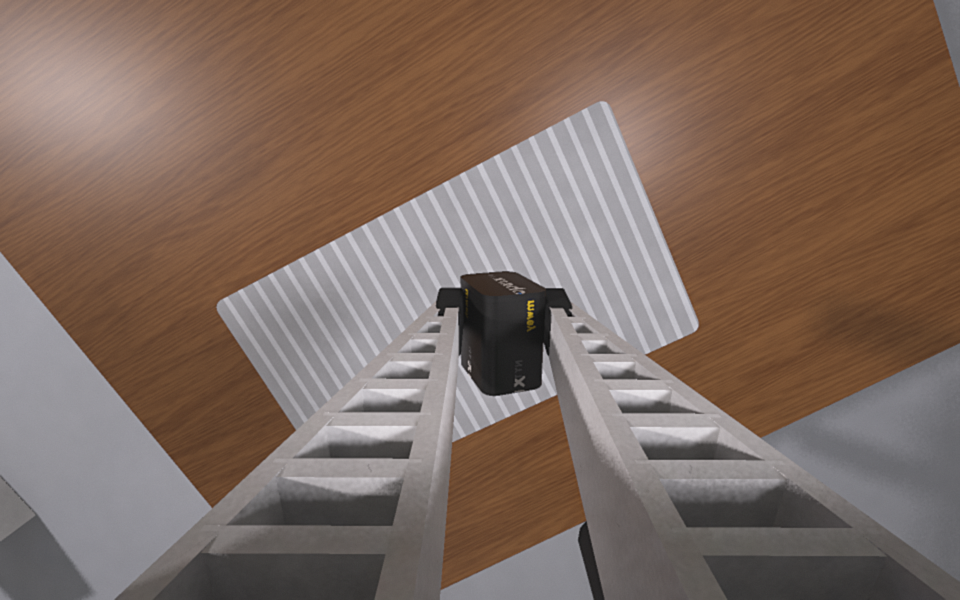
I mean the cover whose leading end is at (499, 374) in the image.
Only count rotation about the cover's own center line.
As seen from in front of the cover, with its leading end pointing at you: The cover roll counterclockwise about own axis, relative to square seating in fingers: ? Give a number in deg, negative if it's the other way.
-19
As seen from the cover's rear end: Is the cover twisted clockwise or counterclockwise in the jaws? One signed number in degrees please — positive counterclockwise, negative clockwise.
+19
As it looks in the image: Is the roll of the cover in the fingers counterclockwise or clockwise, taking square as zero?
counterclockwise
